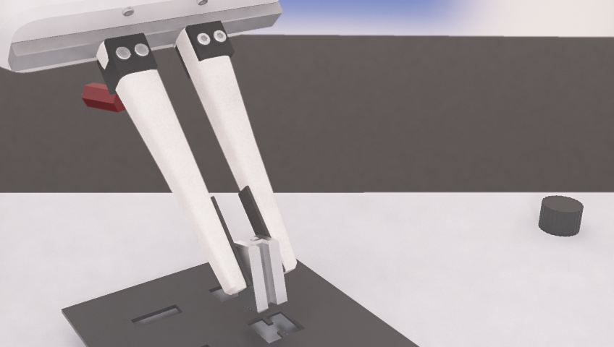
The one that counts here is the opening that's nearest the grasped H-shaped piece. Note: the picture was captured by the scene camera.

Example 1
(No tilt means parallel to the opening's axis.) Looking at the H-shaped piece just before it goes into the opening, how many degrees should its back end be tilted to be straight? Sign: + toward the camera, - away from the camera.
+12.4°

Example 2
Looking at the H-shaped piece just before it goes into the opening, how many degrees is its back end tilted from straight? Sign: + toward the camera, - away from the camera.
-12.4°

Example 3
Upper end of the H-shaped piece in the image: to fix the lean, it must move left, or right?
right

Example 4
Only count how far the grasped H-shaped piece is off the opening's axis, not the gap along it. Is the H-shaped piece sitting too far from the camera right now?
Yes

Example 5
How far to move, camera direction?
2.8 mm toward the camera.

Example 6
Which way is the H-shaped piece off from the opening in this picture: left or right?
left

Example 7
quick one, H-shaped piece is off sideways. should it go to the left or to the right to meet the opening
to the right

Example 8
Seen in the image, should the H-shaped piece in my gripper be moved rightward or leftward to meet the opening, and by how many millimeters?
Rightward, 4.6 mm
